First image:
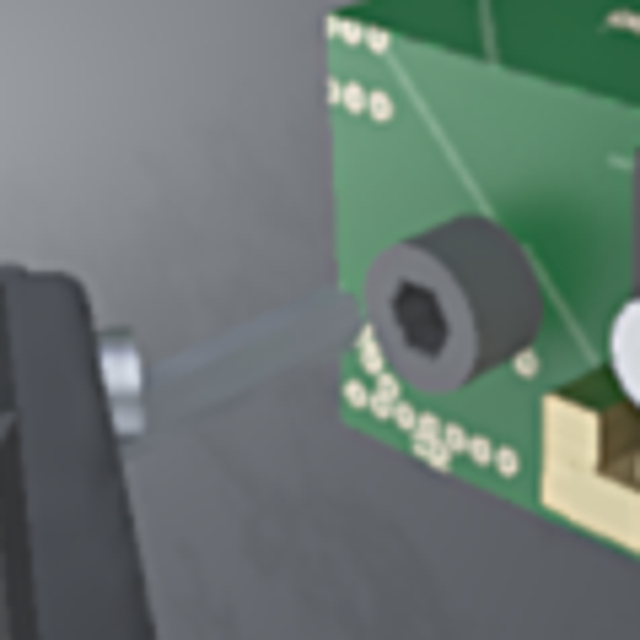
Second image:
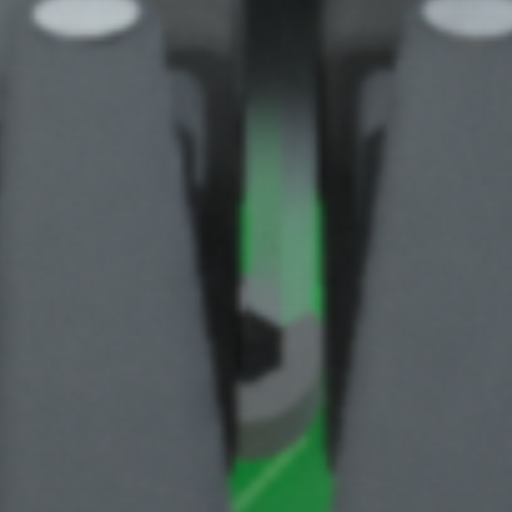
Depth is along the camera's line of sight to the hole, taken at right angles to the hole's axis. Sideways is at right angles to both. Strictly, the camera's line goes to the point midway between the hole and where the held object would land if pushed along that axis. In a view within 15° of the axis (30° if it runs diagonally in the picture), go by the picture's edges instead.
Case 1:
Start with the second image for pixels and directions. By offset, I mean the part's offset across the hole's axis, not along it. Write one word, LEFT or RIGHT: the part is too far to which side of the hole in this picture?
RIGHT

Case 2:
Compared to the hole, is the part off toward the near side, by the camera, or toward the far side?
Toward the far side, 0.7 mm.

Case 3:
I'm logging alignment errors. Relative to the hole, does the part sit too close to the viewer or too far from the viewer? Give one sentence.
It sits too far from the viewer.

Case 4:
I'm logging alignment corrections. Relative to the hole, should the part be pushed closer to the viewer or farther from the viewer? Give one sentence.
It should be pushed closer to the viewer.
